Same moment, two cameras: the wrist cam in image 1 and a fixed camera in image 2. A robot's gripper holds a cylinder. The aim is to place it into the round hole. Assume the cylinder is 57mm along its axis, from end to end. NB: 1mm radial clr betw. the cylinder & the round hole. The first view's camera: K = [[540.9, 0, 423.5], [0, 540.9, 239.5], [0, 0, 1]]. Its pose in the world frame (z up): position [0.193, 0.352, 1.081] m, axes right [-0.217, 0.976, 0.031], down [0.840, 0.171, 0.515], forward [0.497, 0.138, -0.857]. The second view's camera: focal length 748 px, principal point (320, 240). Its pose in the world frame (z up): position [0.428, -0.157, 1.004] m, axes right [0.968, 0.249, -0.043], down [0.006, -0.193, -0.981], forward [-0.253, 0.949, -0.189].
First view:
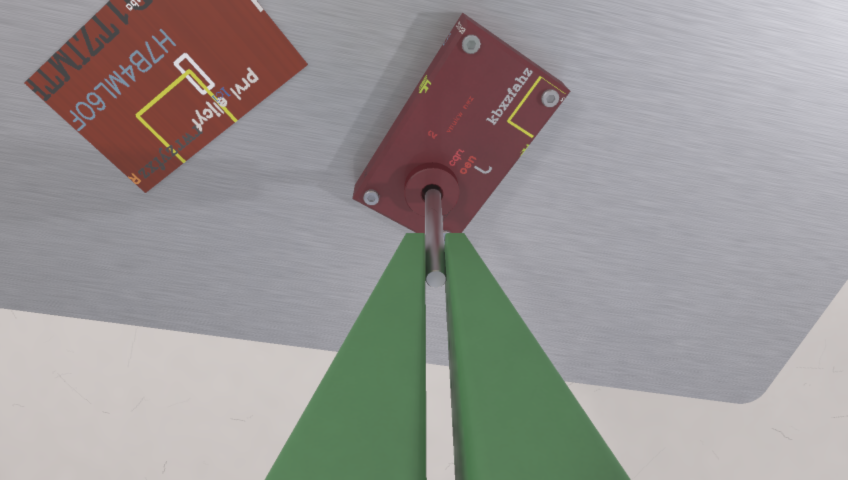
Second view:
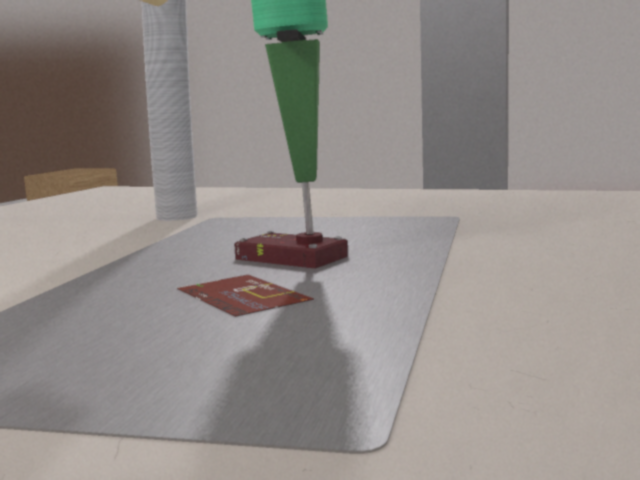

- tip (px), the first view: (433, 195)
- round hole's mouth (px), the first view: (431, 194)
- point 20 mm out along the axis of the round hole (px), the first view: (434, 220)
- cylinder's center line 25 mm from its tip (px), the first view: (434, 226)
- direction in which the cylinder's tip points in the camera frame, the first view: [0.00, -0.48, 0.88]
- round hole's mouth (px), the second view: (309, 234)
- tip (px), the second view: (310, 233)
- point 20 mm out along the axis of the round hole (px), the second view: (308, 207)
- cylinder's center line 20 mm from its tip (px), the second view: (307, 207)
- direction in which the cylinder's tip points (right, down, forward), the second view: [0.09, 0.97, 0.22]
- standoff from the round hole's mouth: 0.3 mm
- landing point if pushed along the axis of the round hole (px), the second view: (310, 233)
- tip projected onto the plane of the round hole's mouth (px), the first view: (432, 195)

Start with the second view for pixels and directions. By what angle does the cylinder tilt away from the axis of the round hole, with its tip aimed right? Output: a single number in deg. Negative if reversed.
2.7

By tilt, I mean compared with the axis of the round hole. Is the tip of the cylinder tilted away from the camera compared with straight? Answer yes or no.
yes

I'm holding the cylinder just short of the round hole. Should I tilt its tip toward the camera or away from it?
Toward the camera.
